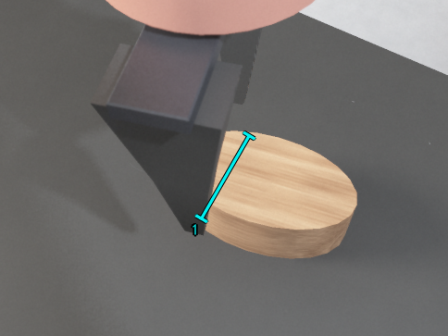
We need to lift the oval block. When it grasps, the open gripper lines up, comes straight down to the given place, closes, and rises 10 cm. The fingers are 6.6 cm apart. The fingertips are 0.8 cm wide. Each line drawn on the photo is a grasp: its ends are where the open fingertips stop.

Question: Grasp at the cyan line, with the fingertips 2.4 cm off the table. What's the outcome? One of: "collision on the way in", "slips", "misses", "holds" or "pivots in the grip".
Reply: holds
